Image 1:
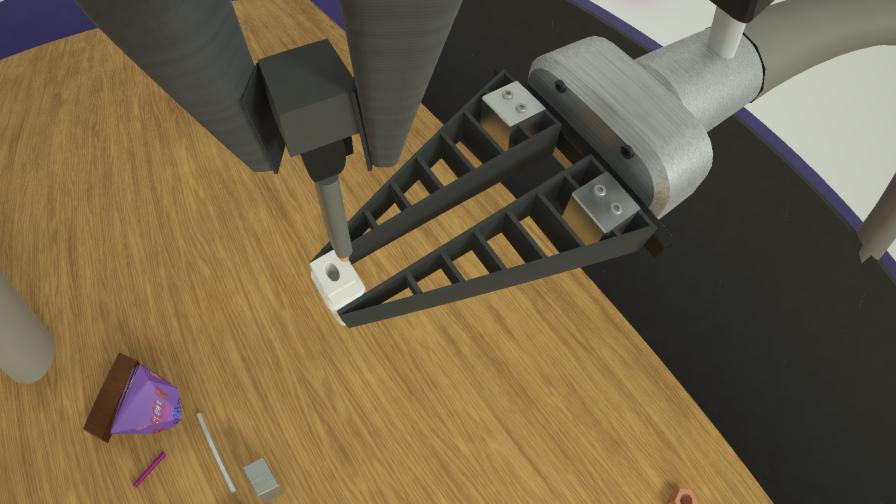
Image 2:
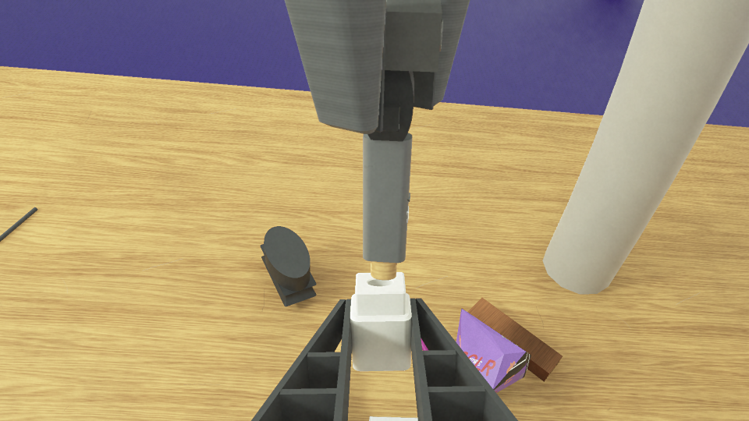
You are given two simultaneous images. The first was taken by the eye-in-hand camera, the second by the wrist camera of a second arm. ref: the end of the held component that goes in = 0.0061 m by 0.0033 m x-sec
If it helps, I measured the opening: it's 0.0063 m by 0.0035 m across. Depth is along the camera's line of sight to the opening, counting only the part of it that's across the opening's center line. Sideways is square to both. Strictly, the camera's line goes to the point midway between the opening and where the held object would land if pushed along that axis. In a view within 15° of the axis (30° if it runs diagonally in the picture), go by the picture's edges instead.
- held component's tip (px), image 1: [342, 253]
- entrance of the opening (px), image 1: [331, 271]
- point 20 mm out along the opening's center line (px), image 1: [314, 238]
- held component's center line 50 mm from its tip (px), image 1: [313, 117]
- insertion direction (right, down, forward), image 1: [-0.02, 0.43, 0.90]
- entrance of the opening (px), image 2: [380, 281]
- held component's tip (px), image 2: [383, 276]
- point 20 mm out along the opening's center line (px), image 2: [378, 209]
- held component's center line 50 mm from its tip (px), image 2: [389, 63]
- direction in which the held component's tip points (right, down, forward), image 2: [-0.02, 0.85, 0.53]
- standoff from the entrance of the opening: 4.8 mm
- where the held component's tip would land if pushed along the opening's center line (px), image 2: [383, 292]
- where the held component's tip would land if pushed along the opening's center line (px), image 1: [345, 261]
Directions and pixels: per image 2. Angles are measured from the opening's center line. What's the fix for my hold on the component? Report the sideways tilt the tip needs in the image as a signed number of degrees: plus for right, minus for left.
2.0°
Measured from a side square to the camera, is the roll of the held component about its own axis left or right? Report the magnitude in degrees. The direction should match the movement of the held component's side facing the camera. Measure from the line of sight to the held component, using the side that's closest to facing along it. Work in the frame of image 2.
left, 3.0°
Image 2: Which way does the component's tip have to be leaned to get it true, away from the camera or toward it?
Toward
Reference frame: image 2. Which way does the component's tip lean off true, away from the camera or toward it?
Away
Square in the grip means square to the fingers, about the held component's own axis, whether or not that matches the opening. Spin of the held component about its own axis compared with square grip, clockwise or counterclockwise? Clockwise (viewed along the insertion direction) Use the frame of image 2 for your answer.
counterclockwise
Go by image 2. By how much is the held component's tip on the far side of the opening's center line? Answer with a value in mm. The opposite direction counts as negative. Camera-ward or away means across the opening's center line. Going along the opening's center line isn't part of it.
-4.9
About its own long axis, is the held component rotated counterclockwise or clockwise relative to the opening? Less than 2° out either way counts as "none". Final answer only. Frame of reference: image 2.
clockwise
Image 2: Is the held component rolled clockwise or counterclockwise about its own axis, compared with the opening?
clockwise
